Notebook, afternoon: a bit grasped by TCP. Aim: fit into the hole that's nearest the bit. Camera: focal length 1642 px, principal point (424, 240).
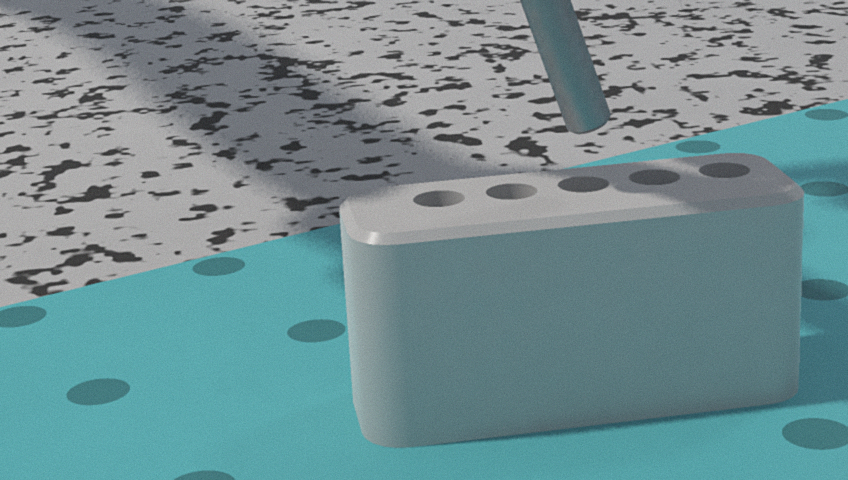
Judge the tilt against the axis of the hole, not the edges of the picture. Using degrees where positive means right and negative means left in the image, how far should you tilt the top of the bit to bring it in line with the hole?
17°

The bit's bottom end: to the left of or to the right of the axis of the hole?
right

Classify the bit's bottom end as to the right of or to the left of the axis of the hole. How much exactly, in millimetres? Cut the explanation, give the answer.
1.5 mm right

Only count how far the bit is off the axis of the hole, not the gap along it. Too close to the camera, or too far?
Too close.

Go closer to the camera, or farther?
Farther.

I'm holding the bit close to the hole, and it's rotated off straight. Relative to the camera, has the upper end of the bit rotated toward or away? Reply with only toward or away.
toward

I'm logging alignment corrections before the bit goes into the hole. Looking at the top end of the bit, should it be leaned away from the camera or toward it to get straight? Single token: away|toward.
away

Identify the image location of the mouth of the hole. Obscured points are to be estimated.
(583, 184)

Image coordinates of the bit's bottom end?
(590, 125)

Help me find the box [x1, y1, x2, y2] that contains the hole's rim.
[557, 176, 609, 192]

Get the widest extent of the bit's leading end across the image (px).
37

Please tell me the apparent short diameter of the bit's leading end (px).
13

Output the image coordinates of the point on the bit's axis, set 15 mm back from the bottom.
(563, 52)

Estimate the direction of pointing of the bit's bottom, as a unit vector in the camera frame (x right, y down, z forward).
[0.35, 0.85, 0.39]

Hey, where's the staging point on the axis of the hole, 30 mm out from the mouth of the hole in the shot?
(580, 27)

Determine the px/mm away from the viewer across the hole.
1.7

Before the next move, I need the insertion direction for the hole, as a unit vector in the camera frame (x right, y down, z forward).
[0.05, 0.94, 0.34]

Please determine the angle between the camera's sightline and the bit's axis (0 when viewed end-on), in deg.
69

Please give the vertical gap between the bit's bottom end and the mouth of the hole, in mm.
12.4

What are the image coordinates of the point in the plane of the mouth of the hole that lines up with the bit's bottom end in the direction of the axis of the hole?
(591, 189)

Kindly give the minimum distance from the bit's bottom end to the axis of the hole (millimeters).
3.7
